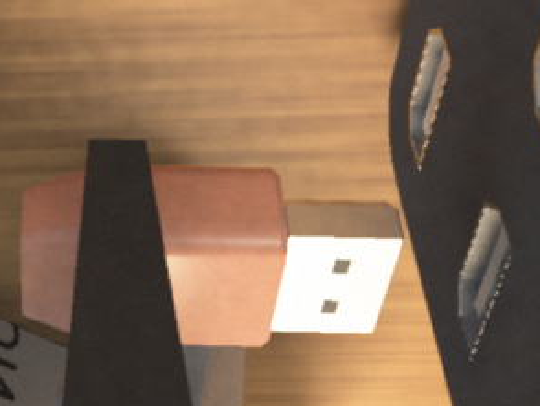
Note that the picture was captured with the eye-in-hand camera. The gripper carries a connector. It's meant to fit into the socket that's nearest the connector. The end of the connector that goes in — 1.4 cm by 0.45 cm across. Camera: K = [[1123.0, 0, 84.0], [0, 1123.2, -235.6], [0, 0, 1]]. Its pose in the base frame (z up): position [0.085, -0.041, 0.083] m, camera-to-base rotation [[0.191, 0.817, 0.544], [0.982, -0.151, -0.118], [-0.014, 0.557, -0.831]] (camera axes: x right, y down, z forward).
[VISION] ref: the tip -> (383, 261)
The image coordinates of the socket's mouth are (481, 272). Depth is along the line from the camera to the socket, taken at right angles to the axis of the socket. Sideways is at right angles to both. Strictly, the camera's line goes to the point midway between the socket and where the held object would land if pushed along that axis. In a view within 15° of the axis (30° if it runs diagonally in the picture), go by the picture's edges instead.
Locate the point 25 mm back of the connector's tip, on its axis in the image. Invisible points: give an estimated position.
(74, 254)

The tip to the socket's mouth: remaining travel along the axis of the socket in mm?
7.6 mm

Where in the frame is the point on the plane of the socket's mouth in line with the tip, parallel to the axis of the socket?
(478, 263)

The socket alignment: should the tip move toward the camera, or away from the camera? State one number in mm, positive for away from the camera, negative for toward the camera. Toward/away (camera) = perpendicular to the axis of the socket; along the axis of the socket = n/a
-0.5

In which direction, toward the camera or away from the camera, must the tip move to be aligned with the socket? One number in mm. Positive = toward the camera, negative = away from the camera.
0.5

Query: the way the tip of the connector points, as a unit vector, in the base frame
[0.21, 0.98, 0.00]

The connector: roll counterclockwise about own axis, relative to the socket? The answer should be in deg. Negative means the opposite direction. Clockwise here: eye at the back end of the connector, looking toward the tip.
-3.0

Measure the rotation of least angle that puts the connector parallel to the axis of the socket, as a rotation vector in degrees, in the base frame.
[0, 0, 0]

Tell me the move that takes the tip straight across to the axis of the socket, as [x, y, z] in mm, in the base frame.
[-0.1, 0.0, 0.8]
